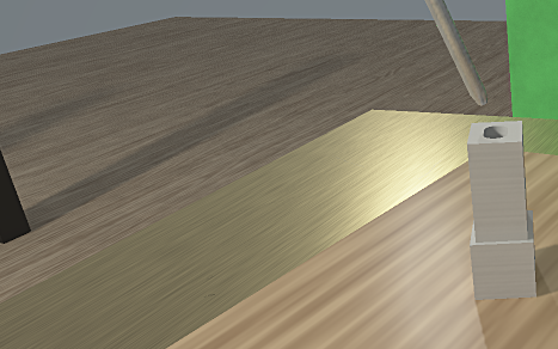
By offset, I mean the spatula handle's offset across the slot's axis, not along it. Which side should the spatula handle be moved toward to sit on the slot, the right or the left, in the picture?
right

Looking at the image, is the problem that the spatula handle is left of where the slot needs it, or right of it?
It's left of it.

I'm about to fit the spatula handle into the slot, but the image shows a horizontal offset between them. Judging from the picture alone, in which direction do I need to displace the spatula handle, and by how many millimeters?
Right, 3.7 mm.

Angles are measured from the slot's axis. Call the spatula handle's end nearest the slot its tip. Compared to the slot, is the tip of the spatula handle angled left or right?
Right.

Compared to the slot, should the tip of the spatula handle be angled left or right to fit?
Left.

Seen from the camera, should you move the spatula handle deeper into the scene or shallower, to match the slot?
Shallower

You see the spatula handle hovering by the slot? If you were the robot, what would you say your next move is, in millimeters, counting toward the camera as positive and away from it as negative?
+11.8 mm

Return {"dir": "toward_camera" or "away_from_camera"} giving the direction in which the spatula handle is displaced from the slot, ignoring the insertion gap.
{"dir": "away_from_camera"}
